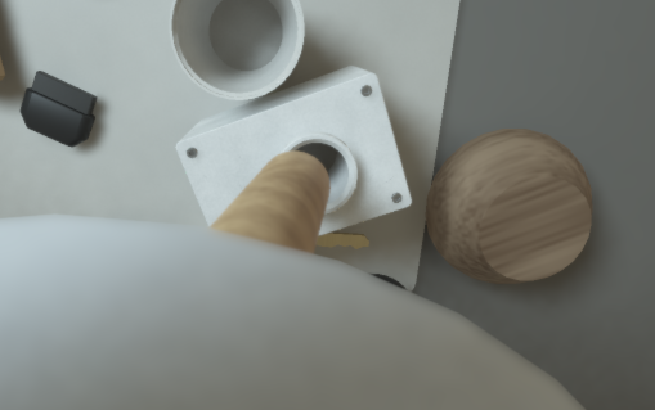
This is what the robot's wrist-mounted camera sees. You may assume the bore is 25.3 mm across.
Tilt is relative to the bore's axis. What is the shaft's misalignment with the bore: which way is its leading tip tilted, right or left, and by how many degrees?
Right, 8 degrees
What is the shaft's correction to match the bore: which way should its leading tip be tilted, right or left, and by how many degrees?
Left, 8 degrees
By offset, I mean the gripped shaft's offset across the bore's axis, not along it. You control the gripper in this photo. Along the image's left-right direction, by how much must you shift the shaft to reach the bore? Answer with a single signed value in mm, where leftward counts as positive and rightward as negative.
-8.6 mm
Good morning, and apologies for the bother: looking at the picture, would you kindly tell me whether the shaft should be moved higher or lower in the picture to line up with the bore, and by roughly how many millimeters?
Lower, by 3.5 mm
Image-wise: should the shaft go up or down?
Down
